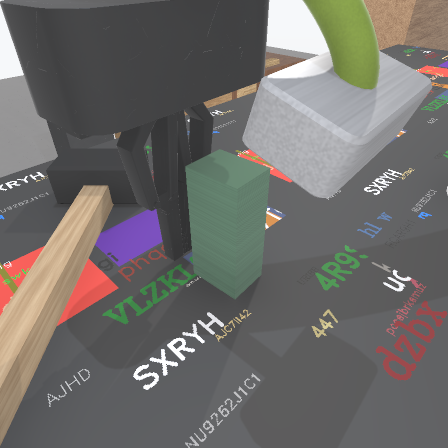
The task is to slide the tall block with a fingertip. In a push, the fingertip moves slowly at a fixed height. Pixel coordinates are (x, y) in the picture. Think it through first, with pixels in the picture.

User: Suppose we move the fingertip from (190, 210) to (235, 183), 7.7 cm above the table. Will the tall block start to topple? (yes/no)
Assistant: Center of mass: (227, 226)
The push is 7.7 cm up, and the edge of the base is 1.5 cm past the center of mass.
Tipping takes table friction over about 0.2, and most tables have more.
Answer: yes
